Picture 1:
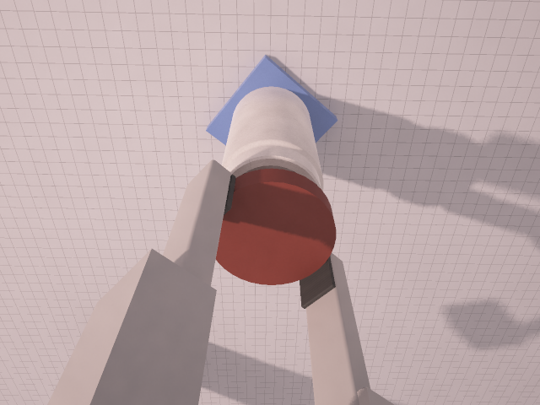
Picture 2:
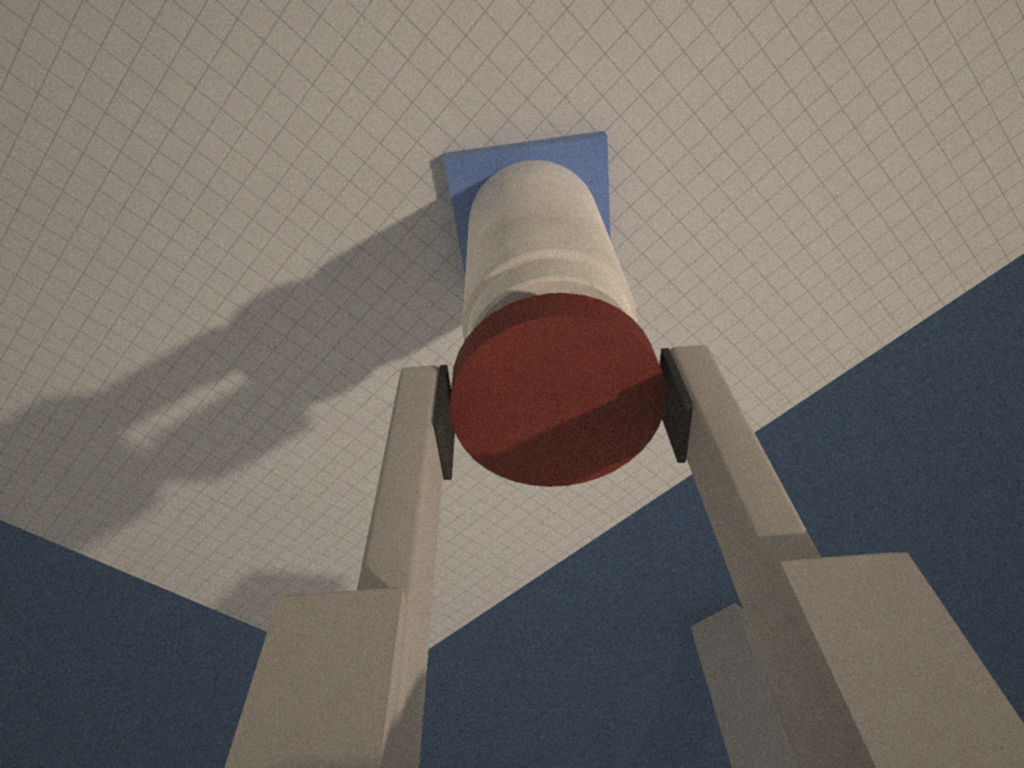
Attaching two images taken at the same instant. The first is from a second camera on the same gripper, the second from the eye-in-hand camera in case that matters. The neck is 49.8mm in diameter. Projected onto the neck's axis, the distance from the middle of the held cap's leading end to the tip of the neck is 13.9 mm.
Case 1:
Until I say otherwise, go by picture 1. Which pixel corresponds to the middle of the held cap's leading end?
[271, 222]

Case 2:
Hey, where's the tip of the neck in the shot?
[270, 203]

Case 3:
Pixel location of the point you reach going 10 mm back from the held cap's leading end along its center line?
[271, 235]

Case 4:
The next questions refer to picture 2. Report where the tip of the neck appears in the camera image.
[553, 356]

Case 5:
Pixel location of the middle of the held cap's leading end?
[554, 383]

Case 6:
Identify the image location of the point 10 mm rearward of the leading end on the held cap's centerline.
[557, 406]

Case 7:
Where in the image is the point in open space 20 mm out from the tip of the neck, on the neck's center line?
[560, 398]

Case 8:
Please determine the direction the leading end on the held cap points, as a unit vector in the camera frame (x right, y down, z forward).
[-0.03, -0.59, 0.81]

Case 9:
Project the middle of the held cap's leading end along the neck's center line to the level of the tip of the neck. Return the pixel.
[549, 355]

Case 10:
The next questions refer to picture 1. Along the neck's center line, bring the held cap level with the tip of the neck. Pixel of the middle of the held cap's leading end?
[271, 205]
